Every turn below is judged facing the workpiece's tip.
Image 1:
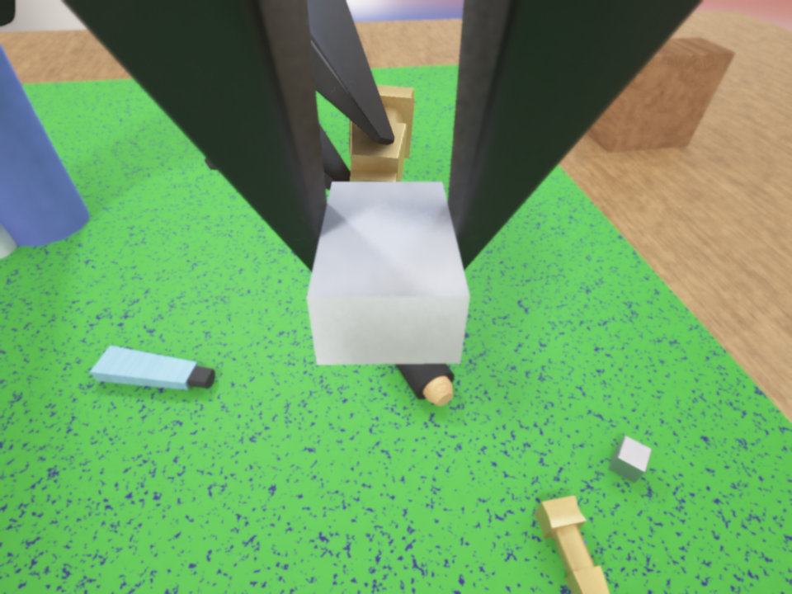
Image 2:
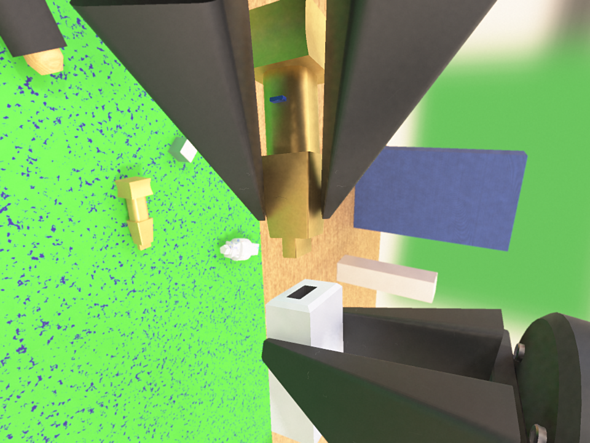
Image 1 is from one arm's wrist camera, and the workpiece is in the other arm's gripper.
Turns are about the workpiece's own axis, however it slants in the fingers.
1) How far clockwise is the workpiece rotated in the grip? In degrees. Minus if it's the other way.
-25.4
